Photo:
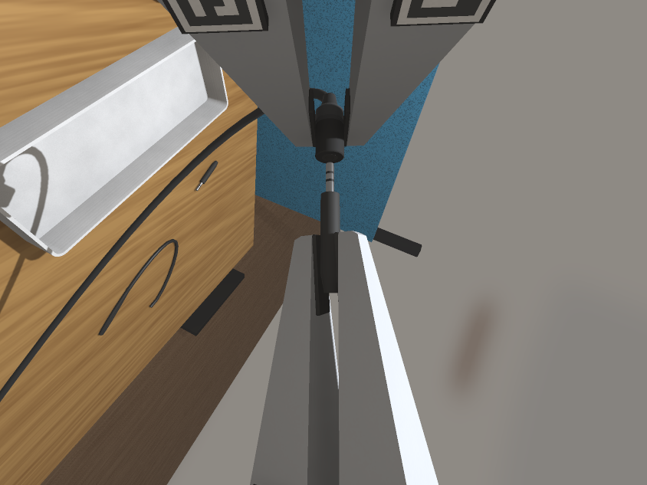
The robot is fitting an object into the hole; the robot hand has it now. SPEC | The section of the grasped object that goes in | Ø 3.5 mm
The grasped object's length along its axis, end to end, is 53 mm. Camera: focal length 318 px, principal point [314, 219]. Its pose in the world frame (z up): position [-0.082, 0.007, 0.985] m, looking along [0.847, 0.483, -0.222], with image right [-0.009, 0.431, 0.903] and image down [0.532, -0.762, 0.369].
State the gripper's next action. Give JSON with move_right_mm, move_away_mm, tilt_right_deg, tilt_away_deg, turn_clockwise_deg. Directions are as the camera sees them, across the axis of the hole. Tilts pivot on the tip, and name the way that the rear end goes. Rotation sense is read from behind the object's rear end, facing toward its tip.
{"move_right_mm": 0.0, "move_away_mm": 0.0, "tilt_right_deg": 0, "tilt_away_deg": 0, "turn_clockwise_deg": 0}
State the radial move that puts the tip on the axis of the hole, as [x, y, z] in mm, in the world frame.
[0.0, 0.0, 0.0]
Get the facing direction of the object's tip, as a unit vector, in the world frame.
[-0.28, 0.87, -0.41]
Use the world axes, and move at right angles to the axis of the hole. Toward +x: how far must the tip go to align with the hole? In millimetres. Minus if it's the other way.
0.0
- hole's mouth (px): [329, 157]
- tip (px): [329, 163]
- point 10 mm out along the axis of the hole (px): [329, 179]
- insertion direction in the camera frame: [0.01, -0.96, 0.27]
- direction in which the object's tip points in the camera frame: [0.01, -0.96, 0.27]
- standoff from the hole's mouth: 2.6 mm
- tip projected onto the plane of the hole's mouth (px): [329, 157]
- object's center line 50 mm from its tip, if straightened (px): [330, 284]
